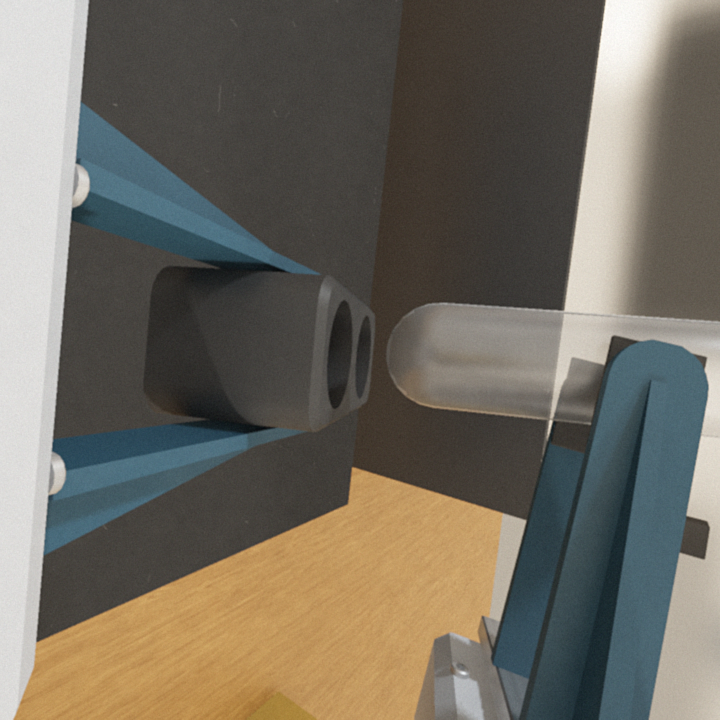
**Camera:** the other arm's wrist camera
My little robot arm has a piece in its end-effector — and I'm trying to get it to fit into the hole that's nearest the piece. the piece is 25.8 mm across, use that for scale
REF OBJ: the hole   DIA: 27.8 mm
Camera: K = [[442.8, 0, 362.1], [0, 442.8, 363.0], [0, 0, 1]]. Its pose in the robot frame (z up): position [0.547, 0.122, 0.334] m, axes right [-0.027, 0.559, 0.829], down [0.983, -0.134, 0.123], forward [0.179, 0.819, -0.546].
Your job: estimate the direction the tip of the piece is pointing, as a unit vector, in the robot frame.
[-0.03, -0.40, -0.92]
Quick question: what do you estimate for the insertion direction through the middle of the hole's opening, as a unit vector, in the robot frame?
[-0.03, -0.40, -0.92]
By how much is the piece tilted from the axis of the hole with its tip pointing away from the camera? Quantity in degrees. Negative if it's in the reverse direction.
0
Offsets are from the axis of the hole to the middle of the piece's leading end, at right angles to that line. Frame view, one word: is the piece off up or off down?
up
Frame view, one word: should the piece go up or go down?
down
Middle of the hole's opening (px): (341, 354)
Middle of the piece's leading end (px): (387, 351)
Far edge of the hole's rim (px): (351, 355)
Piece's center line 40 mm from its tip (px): (555, 365)
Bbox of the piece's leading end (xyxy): [386, 340, 389, 361]
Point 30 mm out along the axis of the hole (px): (461, 365)
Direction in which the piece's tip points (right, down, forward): [-0.98, -0.09, 0.17]
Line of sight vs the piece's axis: 84 deg
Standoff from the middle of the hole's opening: 11.8 mm
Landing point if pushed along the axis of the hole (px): (342, 347)
